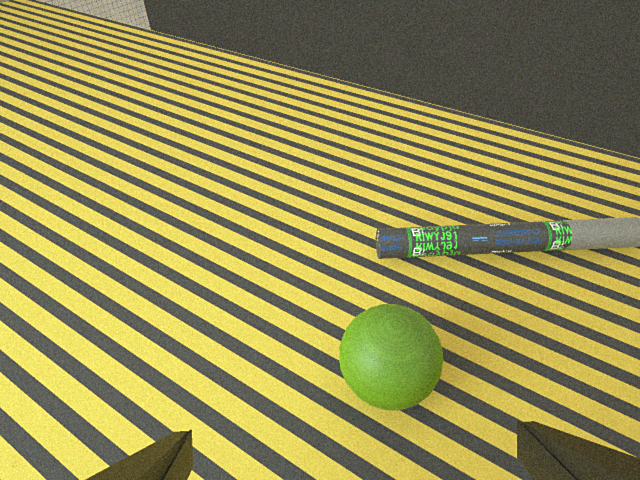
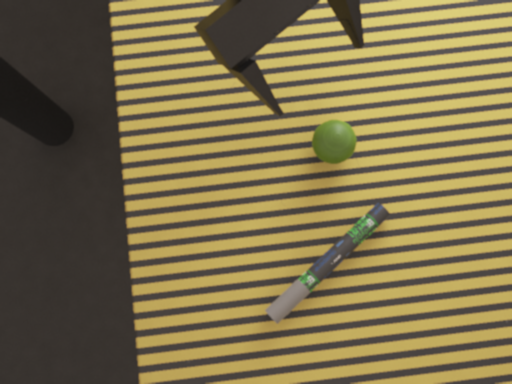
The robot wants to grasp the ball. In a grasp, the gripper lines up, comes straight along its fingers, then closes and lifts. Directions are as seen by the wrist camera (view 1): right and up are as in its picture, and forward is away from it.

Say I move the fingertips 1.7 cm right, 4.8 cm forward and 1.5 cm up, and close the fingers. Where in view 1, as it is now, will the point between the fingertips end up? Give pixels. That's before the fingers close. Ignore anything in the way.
[391, 347]

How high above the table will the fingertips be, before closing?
2.7 cm

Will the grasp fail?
No
